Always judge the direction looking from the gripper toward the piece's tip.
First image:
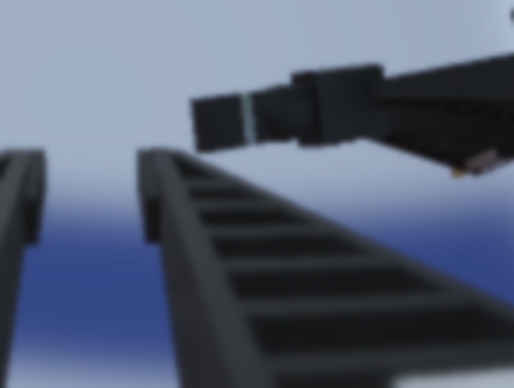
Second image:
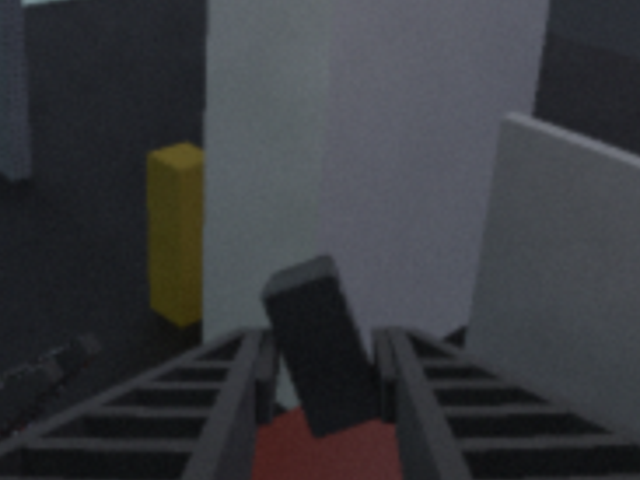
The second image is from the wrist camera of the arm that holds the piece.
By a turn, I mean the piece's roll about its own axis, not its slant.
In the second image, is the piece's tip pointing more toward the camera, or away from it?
away
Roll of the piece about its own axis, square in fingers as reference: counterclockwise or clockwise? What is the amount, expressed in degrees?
19 degrees counterclockwise
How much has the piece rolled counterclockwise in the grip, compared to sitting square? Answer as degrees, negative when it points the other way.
19
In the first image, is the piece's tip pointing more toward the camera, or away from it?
toward
